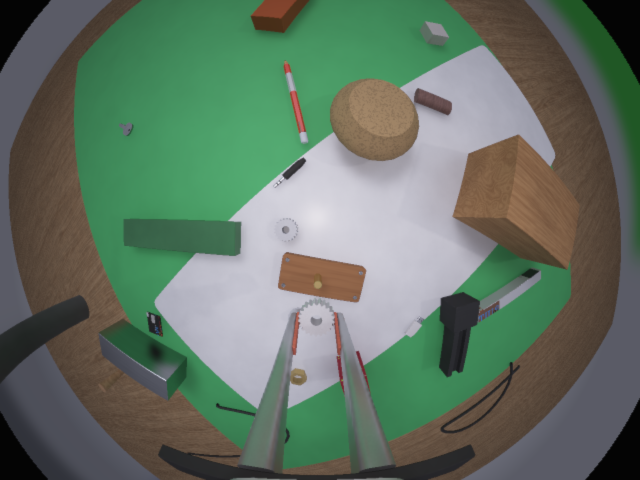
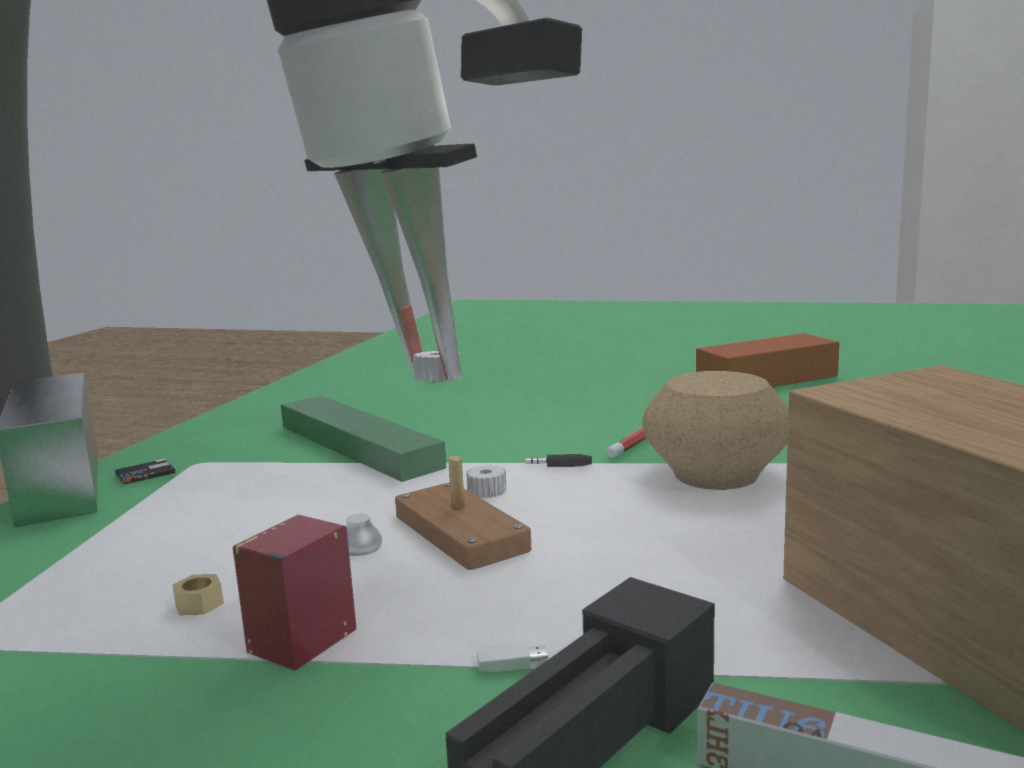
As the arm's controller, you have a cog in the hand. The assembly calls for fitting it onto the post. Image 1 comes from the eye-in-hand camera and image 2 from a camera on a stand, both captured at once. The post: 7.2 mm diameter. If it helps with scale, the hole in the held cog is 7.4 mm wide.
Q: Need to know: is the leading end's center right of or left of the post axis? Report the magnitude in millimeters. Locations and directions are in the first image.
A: left, 0.9 mm

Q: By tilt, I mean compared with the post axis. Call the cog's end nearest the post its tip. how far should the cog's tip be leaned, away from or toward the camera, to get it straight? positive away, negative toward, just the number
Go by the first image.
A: -4°

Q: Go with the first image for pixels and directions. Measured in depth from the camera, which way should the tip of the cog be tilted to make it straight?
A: Toward the camera

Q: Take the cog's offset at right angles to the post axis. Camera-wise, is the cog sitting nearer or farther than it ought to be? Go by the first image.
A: farther
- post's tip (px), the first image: [317, 285]
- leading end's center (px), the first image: [317, 313]
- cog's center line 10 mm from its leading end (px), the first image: [316, 319]
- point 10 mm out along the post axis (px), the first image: [317, 288]
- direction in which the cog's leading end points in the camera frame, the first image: [0.04, -0.04, 1.00]
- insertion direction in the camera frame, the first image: [0.00, -0.10, 0.99]
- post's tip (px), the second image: [454, 457]
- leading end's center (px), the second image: [437, 378]
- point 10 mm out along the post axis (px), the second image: [453, 439]
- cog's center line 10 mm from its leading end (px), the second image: [436, 358]
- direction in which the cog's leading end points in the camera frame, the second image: [0.02, 0.98, 0.18]
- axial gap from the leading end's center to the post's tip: 43.7 mm
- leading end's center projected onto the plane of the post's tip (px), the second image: [442, 461]
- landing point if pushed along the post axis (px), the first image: [317, 293]

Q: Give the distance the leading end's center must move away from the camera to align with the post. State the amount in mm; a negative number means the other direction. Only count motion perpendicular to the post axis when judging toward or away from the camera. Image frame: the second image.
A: +3.7
